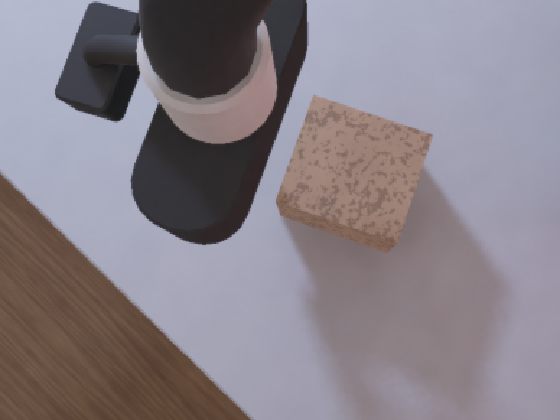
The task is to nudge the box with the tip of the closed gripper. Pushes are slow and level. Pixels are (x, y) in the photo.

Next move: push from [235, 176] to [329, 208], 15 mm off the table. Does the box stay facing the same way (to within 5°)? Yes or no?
No
